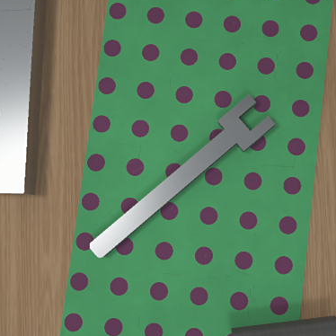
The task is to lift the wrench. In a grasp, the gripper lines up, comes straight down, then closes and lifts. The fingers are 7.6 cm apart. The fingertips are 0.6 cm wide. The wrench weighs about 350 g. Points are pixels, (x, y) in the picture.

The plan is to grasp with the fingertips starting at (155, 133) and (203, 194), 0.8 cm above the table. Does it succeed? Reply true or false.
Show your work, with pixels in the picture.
Way in: clear.
The fingers overlap it by 0.3 cm from their tips.
Width at the pads: 1.7 cm
Once gripped, the pads press on it head-on.
Weight: about 350 g
Center of mass: (187, 173), 0.1 cm horizontally from the middle of where it's gripped
The pads can hold that.
Answer: true
